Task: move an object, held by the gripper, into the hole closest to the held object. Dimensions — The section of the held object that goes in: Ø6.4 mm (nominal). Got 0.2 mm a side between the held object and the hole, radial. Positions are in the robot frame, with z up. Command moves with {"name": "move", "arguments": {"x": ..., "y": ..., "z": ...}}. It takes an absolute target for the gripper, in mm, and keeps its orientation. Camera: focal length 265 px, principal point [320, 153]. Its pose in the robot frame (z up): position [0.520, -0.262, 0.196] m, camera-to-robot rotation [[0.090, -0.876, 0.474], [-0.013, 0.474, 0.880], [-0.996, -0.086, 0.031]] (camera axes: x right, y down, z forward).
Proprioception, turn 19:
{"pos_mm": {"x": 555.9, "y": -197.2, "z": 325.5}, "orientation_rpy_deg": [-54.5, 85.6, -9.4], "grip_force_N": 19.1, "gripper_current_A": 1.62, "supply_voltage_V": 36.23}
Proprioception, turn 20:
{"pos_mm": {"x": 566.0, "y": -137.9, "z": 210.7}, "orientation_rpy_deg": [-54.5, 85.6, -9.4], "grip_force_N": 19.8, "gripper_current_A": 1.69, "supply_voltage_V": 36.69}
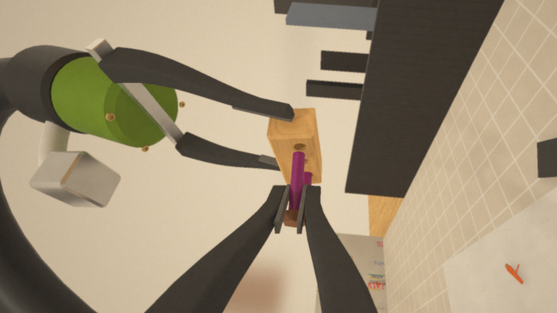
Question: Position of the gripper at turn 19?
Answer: {"x": 555.9, "y": -197.2, "z": 325.5}
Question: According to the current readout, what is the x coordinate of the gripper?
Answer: 566.0 mm
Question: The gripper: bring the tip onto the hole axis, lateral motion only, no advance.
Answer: {"name": "move", "arguments": {"x": 566.1, "y": -139.1, "z": 210.3}}
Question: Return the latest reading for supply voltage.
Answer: 36.69 V
